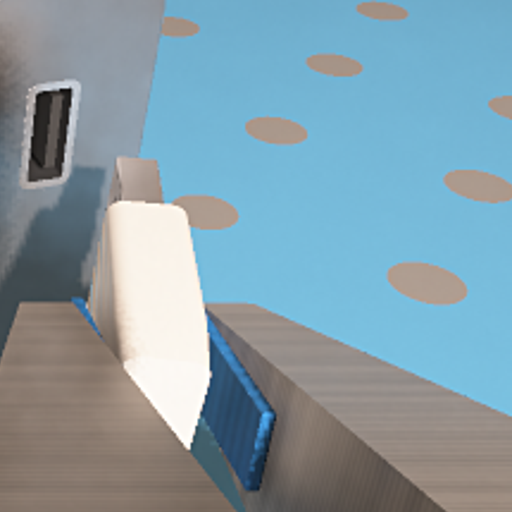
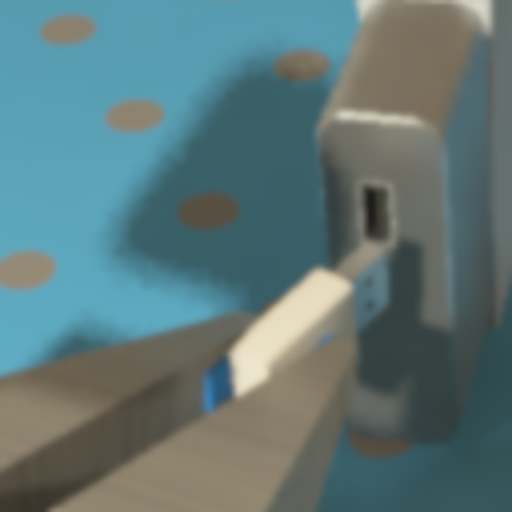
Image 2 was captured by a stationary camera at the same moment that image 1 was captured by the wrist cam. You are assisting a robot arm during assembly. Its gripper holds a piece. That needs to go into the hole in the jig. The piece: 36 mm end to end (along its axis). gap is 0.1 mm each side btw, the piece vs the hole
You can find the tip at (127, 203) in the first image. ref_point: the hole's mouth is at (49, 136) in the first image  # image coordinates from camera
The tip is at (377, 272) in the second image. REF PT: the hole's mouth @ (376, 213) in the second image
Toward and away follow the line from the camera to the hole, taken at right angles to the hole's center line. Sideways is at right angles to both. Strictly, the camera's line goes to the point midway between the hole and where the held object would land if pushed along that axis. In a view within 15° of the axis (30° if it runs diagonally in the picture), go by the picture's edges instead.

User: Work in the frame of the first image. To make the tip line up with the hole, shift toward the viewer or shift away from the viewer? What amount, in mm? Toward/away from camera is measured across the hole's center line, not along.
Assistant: toward, 3 mm
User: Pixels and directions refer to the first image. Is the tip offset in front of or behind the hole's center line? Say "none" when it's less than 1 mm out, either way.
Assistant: behind
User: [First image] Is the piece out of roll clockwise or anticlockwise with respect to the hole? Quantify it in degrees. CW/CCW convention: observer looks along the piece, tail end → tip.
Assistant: clockwise, 1 degree
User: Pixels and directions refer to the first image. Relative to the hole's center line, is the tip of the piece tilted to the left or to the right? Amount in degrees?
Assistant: right, 18 degrees
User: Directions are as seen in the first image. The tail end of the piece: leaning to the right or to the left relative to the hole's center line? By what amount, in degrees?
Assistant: left, 18 degrees
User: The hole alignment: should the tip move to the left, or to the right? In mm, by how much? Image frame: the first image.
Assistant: left, 2 mm
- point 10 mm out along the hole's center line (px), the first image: (84, 175)
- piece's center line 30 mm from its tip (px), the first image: (146, 377)
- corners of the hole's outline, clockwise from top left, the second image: (361, 184), (387, 186), (390, 242), (365, 240)
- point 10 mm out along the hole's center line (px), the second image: (364, 247)
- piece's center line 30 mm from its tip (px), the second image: (274, 367)
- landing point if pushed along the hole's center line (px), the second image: (395, 222)
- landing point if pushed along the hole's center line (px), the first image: (73, 143)
